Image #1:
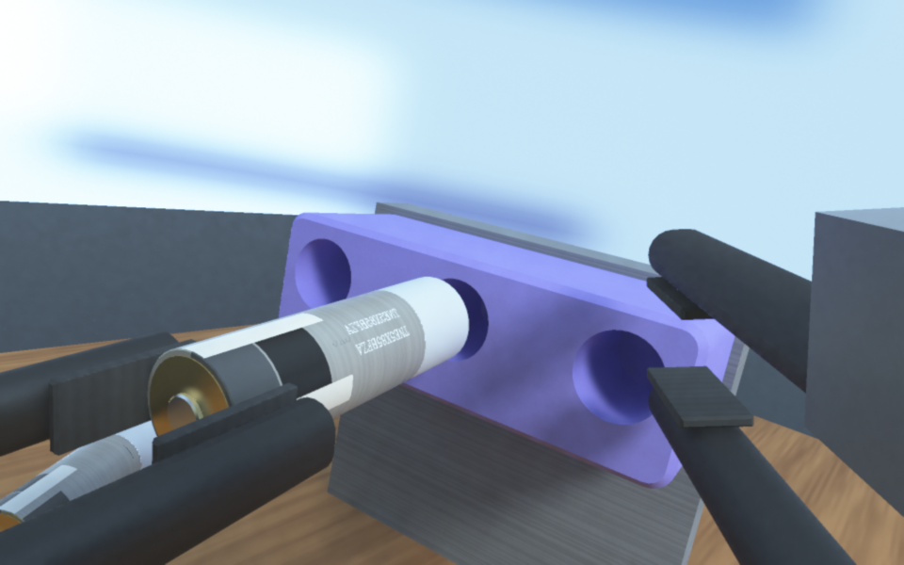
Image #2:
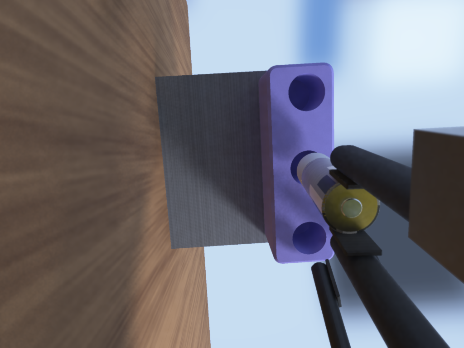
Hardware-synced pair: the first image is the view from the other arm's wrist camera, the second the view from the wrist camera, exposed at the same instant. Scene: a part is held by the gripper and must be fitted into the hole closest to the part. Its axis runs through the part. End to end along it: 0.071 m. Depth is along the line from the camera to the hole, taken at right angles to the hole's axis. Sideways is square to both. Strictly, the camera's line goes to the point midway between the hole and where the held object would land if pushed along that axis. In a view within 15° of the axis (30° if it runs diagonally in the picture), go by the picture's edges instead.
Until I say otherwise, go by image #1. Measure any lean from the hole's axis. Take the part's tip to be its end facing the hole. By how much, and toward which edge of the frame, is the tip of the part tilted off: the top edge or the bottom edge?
5° toward the top edge
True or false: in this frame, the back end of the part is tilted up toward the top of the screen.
False
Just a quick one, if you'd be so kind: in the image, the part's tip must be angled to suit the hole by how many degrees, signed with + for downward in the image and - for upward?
+5°
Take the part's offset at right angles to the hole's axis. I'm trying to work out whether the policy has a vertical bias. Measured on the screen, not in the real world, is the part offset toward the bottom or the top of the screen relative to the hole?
Top
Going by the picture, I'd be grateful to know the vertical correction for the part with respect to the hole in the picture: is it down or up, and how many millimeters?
Down, 1.3 mm
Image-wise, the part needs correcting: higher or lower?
Lower
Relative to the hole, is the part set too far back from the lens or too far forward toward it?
Too far forward toward the lens, 0.7 mm.
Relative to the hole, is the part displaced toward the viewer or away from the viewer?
Toward the viewer
